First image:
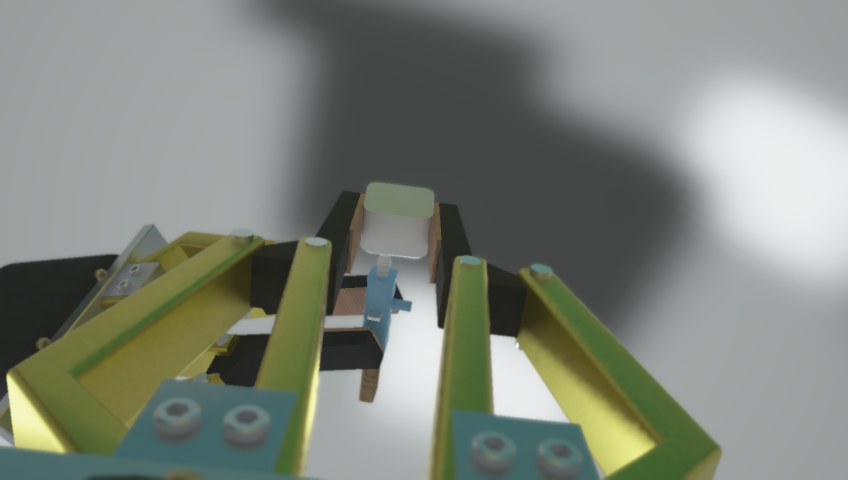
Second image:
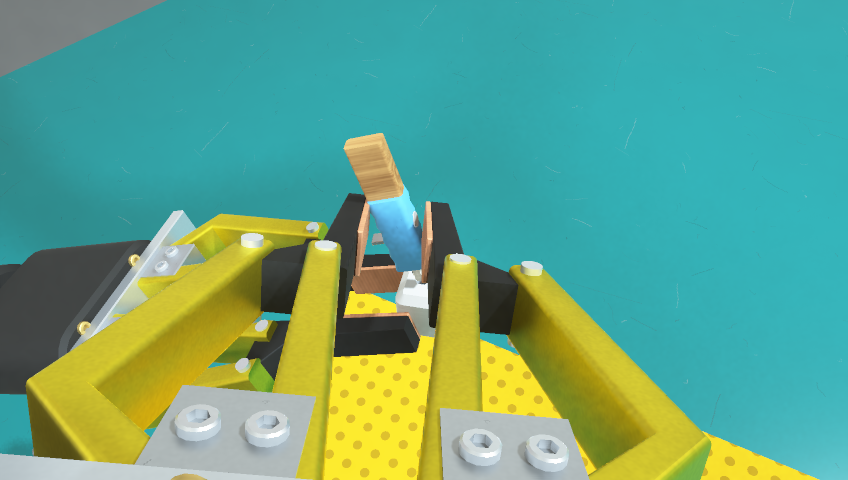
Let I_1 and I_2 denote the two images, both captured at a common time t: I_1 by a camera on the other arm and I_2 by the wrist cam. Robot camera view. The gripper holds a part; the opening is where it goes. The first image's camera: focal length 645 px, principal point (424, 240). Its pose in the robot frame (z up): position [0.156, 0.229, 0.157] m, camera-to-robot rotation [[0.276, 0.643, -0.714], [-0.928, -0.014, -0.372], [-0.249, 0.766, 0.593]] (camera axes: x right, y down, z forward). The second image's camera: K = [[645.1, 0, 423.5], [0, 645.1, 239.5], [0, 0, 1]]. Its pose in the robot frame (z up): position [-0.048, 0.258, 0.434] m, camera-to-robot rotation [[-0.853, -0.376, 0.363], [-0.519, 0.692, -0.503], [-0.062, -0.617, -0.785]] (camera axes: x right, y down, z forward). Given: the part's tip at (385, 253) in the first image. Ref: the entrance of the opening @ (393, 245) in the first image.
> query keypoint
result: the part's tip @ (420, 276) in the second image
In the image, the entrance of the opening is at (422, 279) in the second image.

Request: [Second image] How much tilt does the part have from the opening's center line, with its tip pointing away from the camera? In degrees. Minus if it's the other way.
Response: -4

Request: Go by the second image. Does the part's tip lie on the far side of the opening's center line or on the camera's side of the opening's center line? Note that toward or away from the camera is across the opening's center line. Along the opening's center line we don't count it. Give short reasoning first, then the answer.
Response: The second image: tip at (420, 276), opening at (422, 279)
The first image: tip at (385, 253), opening at (393, 245)
Let g be the gap along the axis, d the offset away from the second image's camera, and s the offset to the right in the second image
s ≈ -0.5 mm
In the second image it looks 0.8 mm out along the axis: 0.67 g + 0.74 d = 0.8
In the first image it looks -2.0 mm across the axis (right is positive): 0.96 d + 0.27 s = -2.0
Solving: g = 3.3 mm, d = -1.9 mm
Answer: Camera's side

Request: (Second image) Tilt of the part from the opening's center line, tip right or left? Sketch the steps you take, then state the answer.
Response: Tip at (420, 276)
30 mm back along its center line: (388, 200)
If it were straight, that would be at (415, 200)
The difference has a component of 27.4 px left
At about 3.73 px/mm, that's 27.4 / 3.73 = 7.3 mm
Its tail end leans asin(7.3 / 30) = 14° that way, so its tip points right
Answer: Right
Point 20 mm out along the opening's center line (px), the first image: (386, 296)
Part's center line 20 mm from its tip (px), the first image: (378, 313)
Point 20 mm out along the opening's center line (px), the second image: (419, 231)
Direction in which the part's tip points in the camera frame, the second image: [0.29, 0.72, 0.63]
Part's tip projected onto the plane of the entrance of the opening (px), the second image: (421, 283)
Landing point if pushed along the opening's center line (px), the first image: (386, 244)

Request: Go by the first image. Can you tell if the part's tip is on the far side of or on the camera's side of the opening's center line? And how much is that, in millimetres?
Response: 0.1 mm to the far side
